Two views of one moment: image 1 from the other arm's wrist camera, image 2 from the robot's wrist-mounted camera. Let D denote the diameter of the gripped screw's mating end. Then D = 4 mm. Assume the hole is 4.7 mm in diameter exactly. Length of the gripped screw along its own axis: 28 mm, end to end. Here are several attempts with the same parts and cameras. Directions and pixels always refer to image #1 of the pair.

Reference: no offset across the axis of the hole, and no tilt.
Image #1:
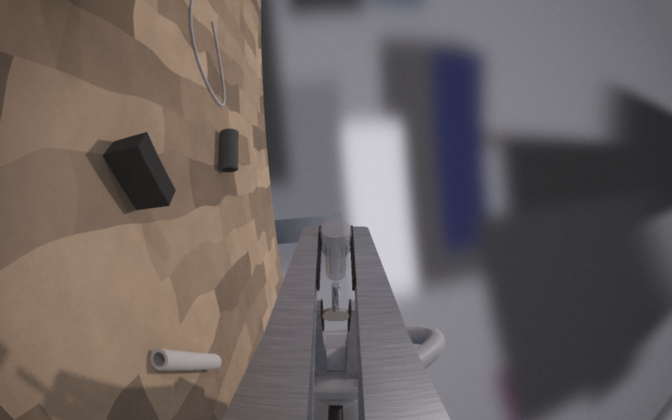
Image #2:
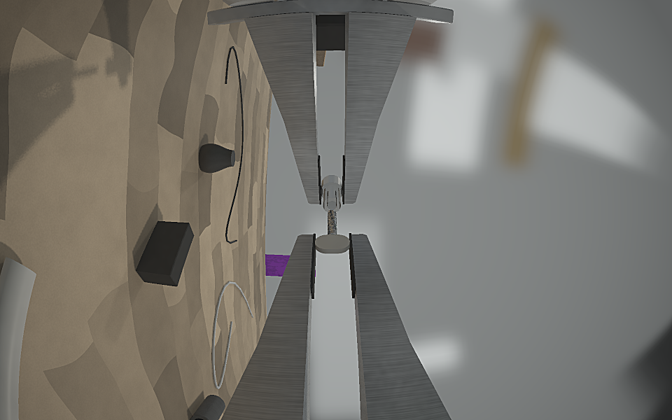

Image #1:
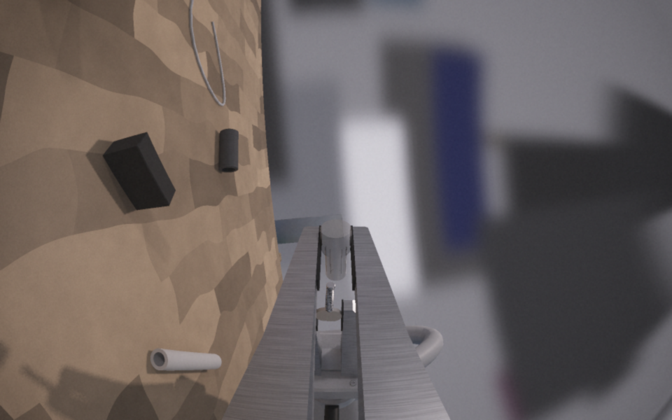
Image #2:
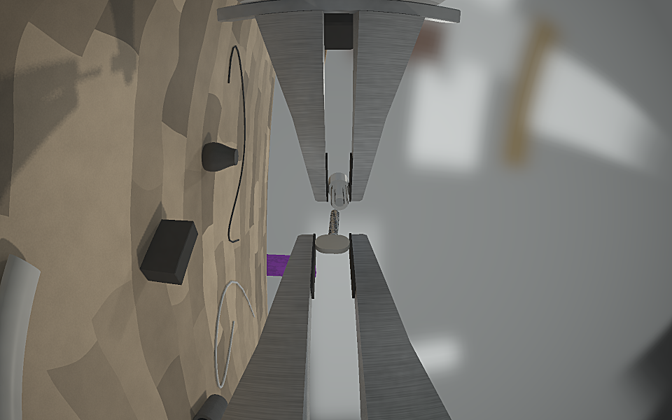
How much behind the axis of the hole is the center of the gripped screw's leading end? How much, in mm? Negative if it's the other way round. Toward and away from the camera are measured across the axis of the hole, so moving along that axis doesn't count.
0.9

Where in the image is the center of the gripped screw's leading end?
x=330, y=284

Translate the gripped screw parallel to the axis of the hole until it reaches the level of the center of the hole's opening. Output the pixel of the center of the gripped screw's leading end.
x=330, y=272

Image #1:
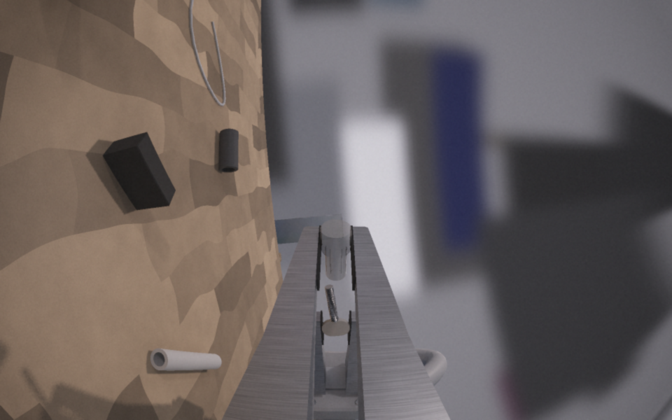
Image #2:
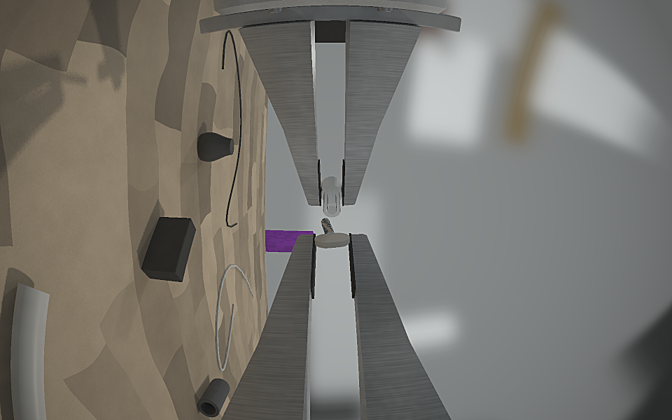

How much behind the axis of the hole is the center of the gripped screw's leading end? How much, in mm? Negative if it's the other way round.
0.2

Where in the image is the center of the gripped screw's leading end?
x=328, y=286

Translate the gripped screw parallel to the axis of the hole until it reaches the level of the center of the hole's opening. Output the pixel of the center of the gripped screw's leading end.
x=328, y=273

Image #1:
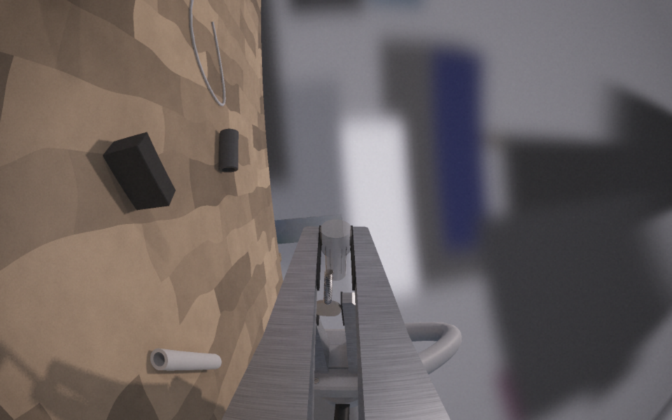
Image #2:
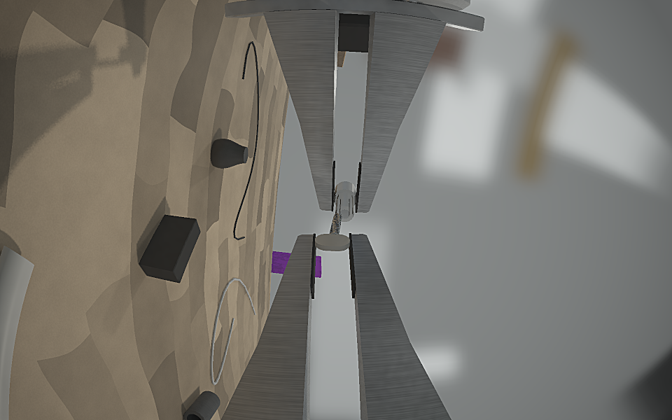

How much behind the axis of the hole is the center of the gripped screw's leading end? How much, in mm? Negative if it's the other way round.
1.5

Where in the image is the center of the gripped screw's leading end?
x=329, y=271

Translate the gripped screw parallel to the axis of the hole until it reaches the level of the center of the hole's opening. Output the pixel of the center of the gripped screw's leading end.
x=329, y=271

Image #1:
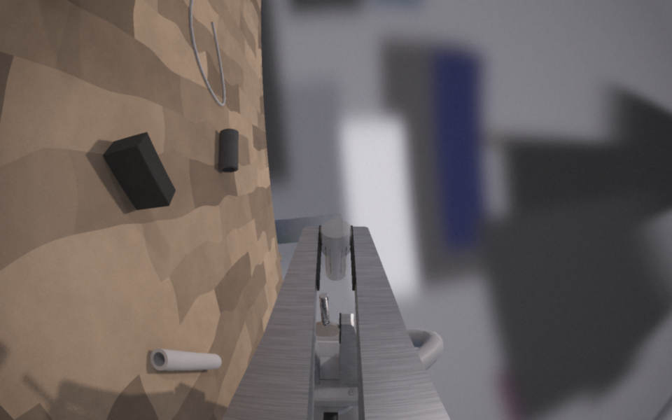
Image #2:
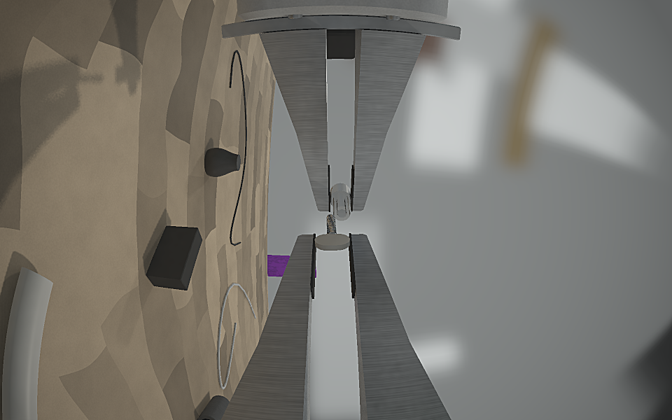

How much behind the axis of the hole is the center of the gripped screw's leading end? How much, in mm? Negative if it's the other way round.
-3.6

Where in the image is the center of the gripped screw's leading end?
x=323, y=295

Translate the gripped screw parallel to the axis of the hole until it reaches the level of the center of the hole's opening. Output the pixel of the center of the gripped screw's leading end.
x=322, y=279
